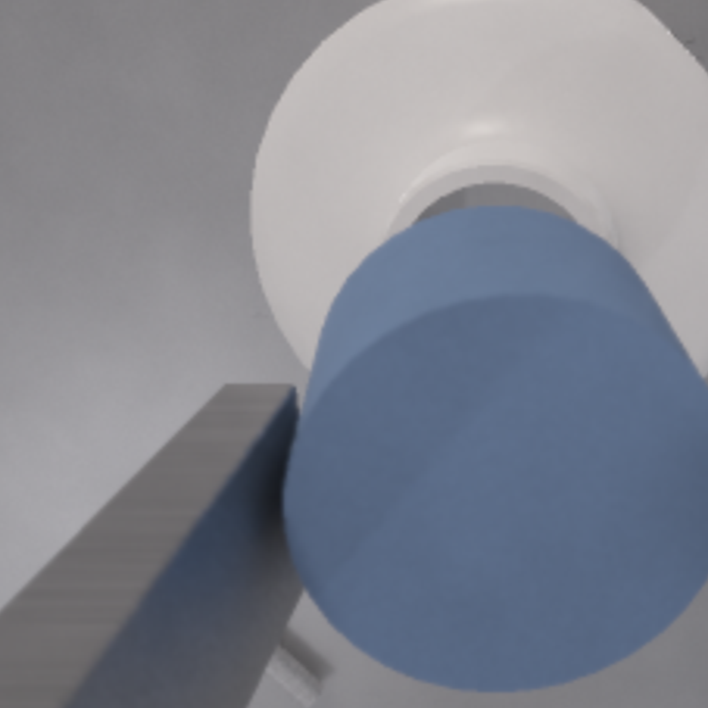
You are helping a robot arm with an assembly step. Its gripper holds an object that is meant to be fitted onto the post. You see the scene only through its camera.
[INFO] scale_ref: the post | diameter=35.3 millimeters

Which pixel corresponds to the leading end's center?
(496, 375)

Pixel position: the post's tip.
(497, 282)

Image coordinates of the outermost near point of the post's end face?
(521, 168)

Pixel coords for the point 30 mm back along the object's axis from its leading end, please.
(516, 503)

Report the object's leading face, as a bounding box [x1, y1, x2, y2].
[315, 205, 665, 528]

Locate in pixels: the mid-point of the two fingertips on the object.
(515, 480)

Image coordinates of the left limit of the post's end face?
(379, 257)

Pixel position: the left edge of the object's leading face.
(317, 347)

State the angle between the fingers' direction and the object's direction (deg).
10°

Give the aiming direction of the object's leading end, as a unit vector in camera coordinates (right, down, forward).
[-0.17, -0.35, 0.92]

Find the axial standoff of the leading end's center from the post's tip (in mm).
31 mm

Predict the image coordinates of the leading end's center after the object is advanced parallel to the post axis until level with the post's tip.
(511, 293)

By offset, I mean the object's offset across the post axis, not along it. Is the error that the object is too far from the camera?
Yes

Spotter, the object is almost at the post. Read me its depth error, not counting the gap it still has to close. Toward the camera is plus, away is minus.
-1 mm

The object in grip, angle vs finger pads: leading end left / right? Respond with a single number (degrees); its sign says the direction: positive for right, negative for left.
-10

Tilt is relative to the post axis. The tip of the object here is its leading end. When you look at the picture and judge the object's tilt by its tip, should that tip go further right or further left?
The tip should go further right.

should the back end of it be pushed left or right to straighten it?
left
